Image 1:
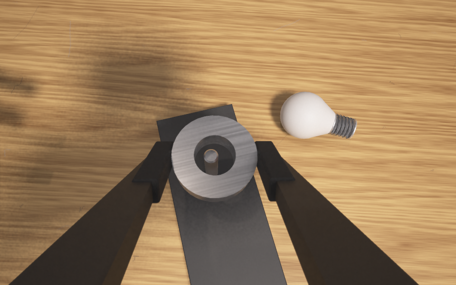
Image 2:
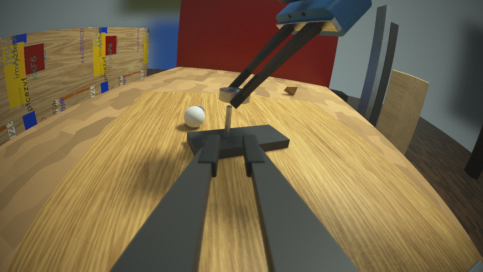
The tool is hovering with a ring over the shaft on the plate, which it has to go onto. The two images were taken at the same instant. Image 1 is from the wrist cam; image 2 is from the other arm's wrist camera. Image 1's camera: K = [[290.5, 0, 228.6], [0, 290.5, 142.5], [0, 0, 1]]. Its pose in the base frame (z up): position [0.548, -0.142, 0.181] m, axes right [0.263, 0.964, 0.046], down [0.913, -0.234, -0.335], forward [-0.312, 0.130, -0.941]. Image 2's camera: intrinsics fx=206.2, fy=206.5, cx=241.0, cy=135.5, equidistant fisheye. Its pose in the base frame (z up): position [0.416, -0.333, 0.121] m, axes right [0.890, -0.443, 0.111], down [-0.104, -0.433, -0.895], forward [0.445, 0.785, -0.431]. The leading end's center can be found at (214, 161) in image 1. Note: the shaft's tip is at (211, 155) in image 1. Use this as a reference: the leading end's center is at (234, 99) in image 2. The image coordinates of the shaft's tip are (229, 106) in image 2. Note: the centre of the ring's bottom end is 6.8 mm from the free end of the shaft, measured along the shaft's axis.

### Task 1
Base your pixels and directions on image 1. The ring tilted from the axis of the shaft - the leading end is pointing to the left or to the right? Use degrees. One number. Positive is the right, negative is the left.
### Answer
-2
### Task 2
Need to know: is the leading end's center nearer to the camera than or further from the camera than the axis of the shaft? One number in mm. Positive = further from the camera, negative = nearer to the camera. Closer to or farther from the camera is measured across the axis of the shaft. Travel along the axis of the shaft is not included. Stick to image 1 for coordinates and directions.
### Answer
-5
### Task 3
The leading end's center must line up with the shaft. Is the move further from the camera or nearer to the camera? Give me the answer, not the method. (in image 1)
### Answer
Further
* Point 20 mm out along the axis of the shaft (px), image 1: (210, 140)
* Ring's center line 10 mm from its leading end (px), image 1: (214, 155)
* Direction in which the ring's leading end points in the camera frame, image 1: [-0.07, 0.33, 0.94]
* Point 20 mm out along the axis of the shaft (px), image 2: (231, 88)
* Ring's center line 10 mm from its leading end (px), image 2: (235, 91)
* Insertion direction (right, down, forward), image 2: [-0.11, 0.90, 0.43]
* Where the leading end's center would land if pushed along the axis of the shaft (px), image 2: (233, 105)
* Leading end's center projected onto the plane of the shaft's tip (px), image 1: (214, 166)
